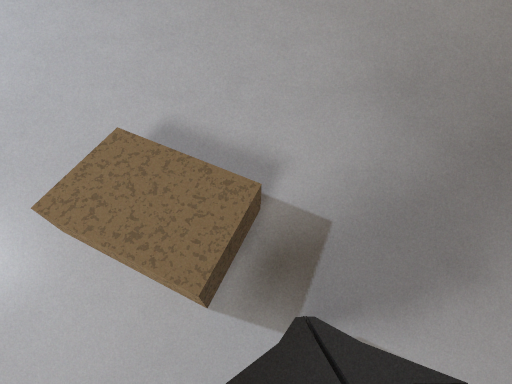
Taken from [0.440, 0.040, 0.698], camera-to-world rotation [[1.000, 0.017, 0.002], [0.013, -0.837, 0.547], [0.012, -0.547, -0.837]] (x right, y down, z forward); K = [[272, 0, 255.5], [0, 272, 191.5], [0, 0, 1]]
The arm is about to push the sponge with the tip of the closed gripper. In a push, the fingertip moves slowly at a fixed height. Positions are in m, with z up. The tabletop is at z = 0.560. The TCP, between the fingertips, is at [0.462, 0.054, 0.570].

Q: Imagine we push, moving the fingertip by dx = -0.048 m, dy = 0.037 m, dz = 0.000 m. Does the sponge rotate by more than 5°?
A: No
